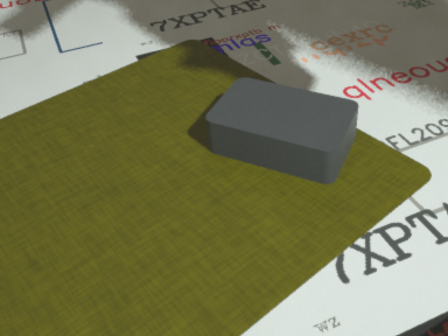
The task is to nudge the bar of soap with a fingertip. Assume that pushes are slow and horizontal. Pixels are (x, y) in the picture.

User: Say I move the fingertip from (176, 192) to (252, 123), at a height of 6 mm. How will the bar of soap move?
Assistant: It slides, and turns clockwise by about 45° (seen from above).
